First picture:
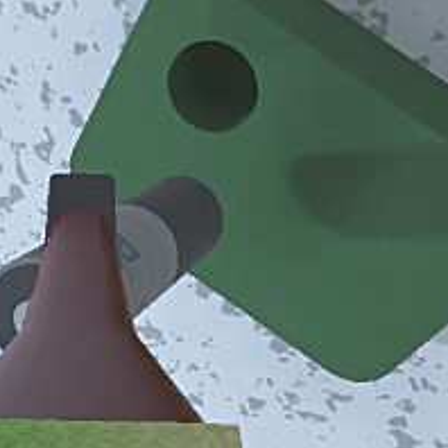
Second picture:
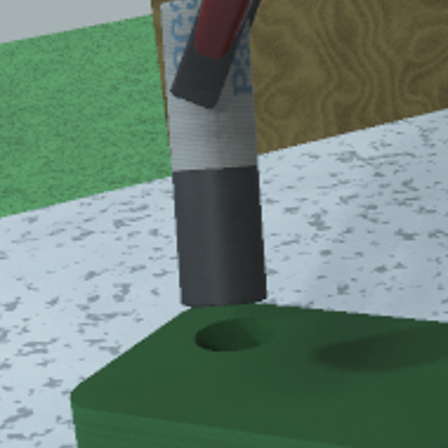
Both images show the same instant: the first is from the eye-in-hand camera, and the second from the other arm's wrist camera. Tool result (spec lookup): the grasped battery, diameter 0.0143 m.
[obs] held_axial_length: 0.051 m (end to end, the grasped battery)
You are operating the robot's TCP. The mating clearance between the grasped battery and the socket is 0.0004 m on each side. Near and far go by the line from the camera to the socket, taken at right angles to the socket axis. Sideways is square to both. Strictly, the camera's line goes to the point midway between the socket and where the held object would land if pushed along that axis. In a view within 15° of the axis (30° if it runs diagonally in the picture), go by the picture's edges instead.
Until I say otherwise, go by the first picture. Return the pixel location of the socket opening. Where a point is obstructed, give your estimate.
(211, 88)
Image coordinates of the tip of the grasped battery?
(181, 219)
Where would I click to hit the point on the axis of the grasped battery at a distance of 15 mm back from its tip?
(148, 242)
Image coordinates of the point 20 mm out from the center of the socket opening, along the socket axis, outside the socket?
(163, 142)
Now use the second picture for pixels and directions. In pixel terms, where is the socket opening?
(236, 334)
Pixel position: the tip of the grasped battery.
(224, 303)
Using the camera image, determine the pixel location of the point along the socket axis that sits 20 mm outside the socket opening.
(223, 227)
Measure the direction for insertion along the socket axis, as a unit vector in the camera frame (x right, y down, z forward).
[0.09, 0.96, 0.27]
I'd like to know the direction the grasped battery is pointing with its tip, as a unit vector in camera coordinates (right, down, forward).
[0.07, 1.00, -0.02]
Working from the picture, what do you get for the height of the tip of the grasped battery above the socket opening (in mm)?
13
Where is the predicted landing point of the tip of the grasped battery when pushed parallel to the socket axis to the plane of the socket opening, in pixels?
(232, 373)
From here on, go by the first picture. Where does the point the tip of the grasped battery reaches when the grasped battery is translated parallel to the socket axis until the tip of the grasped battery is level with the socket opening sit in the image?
(208, 183)
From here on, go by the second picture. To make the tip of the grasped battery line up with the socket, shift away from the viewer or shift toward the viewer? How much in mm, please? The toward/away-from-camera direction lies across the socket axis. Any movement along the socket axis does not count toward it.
17 mm away
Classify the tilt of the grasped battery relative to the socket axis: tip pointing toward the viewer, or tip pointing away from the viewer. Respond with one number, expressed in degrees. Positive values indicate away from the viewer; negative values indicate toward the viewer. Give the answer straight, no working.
-17
